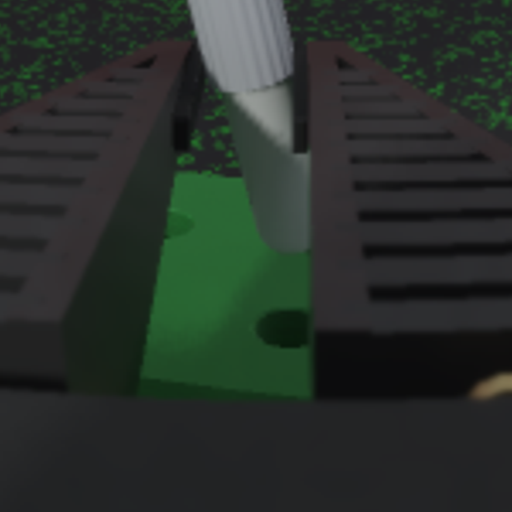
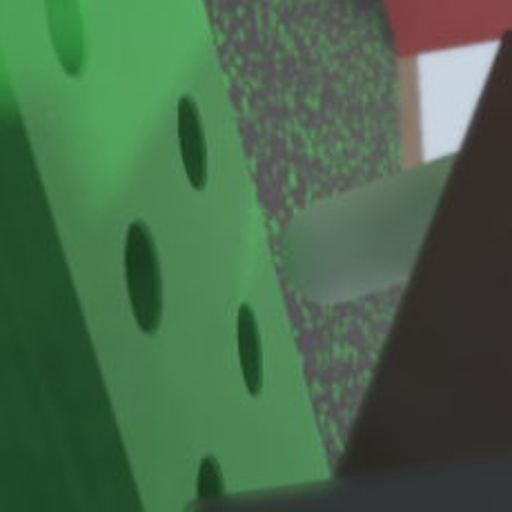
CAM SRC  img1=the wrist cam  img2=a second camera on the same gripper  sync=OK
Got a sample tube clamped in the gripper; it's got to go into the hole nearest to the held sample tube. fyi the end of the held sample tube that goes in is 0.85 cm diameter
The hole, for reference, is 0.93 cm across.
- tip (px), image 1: [297, 249]
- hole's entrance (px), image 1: [290, 326]
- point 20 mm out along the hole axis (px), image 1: [289, 192]
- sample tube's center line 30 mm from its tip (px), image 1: [242, 28]
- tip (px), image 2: [285, 268]
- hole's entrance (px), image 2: [144, 276]
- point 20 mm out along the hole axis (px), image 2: [371, 239]
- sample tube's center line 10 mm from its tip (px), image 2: [391, 229]
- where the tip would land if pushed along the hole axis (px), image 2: [146, 290]
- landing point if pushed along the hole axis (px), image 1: [297, 329]
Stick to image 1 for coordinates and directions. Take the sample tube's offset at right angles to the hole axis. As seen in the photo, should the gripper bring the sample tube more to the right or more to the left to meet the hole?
It should bring it more to the left.
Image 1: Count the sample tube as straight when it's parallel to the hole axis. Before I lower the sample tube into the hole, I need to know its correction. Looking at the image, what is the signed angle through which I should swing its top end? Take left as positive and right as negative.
-12°
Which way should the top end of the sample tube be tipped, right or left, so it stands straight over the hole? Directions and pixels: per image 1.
It should be tipped right.
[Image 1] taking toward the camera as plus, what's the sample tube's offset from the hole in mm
+0.7 mm
